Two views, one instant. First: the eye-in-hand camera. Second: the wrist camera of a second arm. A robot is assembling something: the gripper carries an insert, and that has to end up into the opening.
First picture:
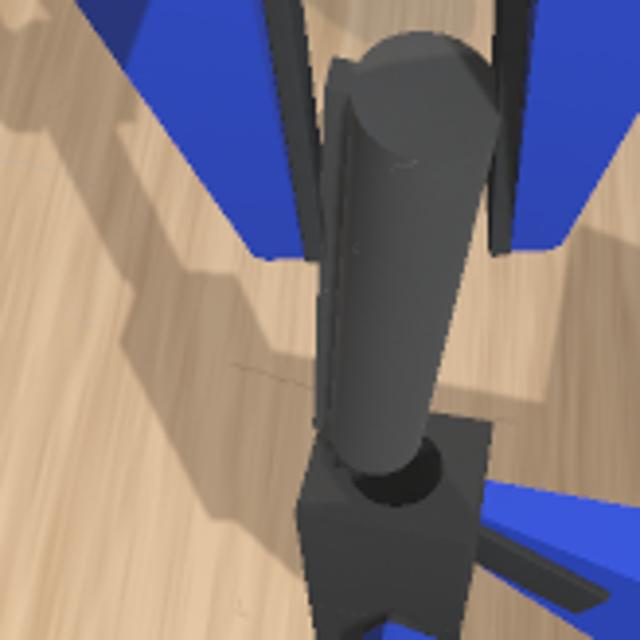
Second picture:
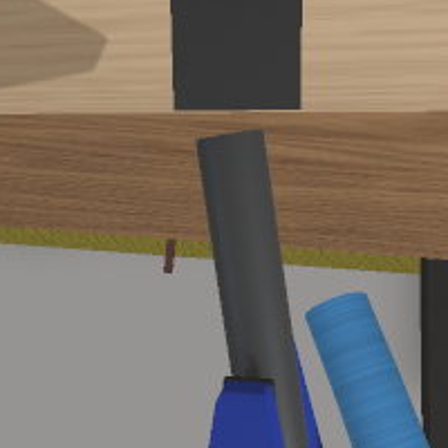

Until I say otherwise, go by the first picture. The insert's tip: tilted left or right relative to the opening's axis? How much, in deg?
Left, 5°

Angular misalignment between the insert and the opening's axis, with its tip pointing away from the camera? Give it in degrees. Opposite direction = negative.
+9

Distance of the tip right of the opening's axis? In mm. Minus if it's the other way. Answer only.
-2

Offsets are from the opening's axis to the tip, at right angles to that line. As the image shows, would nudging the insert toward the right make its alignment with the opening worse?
No

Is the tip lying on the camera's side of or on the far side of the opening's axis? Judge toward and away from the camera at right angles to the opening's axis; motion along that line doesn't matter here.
Far side
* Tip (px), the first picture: (375, 430)
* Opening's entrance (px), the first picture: (395, 466)
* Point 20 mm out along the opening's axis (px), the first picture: (395, 348)
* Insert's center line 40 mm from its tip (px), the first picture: (413, 189)
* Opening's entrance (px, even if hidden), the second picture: (238, 108)
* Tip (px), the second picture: (229, 135)
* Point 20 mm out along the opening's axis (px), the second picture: (239, 241)
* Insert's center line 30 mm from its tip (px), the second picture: (257, 327)
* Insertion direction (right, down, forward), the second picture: [-0.01, -0.98, -0.21]
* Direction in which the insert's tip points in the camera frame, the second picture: [-0.15, -0.99, -0.08]
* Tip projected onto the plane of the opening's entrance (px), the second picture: (229, 108)
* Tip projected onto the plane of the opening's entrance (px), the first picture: (376, 452)
